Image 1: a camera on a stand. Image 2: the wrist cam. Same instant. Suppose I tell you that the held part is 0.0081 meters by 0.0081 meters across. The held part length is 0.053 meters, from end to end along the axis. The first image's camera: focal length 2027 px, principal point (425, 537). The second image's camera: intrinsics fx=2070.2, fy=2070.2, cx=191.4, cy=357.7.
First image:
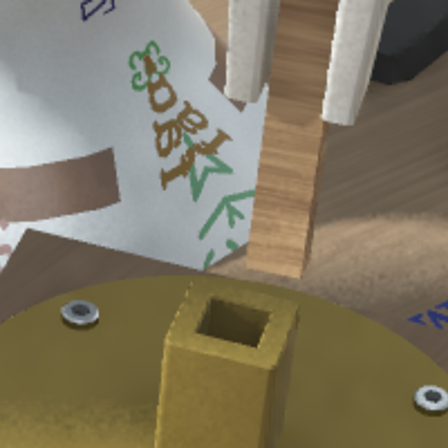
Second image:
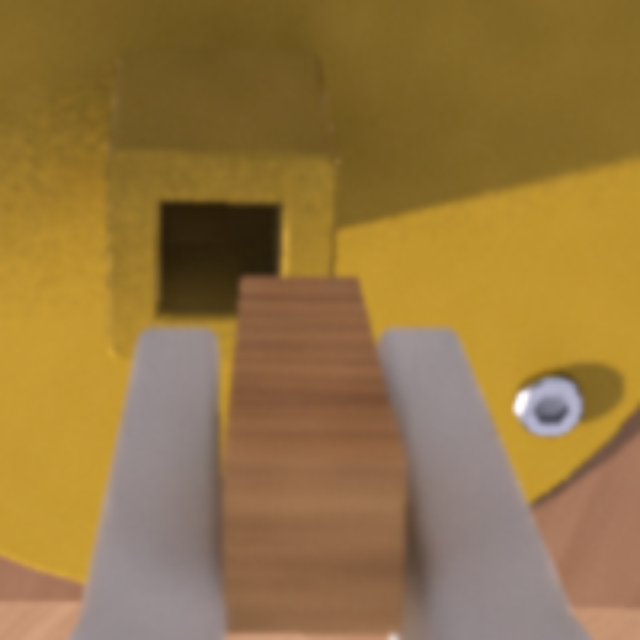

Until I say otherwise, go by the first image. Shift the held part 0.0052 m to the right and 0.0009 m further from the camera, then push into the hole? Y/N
No. That move goes the wrong way. Tilt the held part's back end 15.7 degrees nearer to the camera, pivoting on its tip. Shift the held part 0.0052 m to the left and 0.0009 m further from the camera. Then slide it straight in.
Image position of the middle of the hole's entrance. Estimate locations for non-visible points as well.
(234, 321)
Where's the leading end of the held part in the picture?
(277, 264)
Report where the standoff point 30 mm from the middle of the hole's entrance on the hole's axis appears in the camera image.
(255, 151)
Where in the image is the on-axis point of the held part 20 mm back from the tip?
(296, 131)
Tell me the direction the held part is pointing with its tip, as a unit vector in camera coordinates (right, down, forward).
[-0.16, 0.87, 0.46]
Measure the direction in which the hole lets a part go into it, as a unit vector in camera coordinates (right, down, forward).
[-0.16, 0.72, 0.68]
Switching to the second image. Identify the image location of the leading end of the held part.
(298, 334)
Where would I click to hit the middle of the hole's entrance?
(220, 261)
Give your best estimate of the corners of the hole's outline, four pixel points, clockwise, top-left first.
(159, 203), (284, 205), (280, 317), (158, 316)
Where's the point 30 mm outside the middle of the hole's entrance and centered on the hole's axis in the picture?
(226, 457)
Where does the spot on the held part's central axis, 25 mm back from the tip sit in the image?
(304, 411)
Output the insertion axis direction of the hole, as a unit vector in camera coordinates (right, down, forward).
[0.00, -0.45, 0.89]
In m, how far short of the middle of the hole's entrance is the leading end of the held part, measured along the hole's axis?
0.0122 m
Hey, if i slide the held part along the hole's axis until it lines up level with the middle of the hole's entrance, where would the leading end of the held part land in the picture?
(291, 263)
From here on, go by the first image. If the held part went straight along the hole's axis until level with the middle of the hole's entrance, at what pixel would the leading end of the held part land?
(268, 329)
